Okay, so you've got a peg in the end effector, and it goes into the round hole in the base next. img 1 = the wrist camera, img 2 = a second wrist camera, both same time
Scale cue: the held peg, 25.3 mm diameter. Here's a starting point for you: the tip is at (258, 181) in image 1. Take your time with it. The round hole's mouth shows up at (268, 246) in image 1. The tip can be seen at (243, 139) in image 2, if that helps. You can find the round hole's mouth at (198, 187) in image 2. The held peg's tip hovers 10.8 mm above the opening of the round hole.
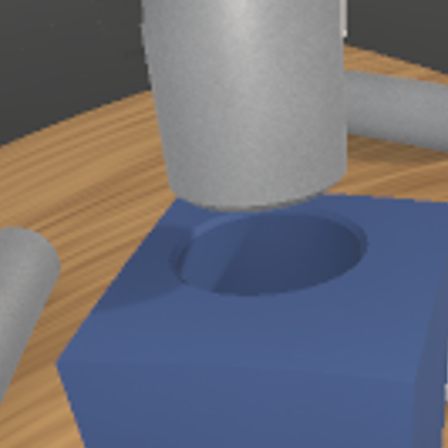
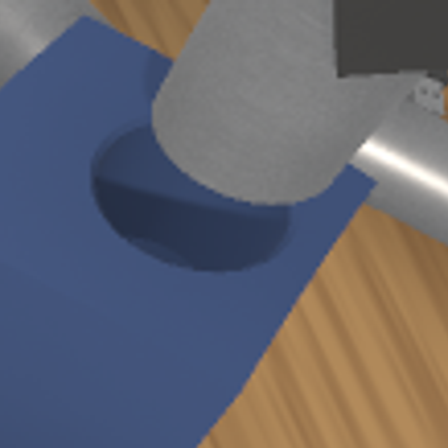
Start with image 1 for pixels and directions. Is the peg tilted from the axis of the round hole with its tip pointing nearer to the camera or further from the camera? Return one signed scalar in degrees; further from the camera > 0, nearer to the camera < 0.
0
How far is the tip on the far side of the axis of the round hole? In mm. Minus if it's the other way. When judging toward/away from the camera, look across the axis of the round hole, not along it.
1.6
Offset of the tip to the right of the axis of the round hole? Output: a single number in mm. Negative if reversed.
-0.3
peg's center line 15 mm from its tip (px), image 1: (249, 90)
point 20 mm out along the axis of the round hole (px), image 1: (255, 129)
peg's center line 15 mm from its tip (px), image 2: (297, 63)
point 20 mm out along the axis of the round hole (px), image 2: (262, 90)
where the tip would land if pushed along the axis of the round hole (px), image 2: (210, 189)
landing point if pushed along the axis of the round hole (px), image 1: (265, 241)
